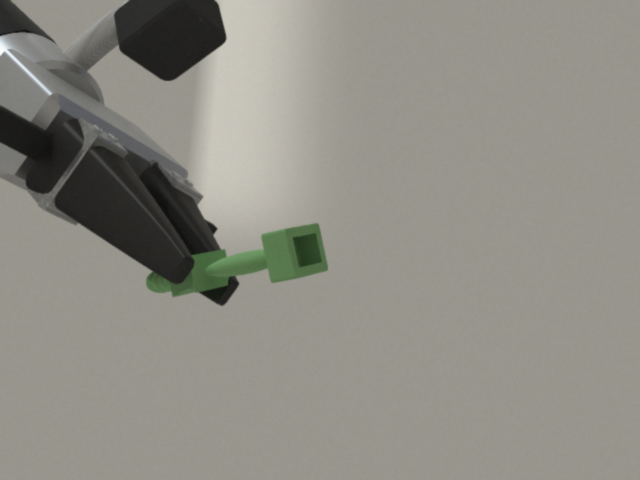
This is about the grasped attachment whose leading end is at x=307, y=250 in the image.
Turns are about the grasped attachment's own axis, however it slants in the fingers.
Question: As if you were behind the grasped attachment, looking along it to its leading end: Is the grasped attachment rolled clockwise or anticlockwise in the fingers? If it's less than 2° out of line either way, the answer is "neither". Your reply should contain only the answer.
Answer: clockwise
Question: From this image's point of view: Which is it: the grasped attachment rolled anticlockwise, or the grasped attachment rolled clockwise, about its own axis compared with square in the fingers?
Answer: anticlockwise
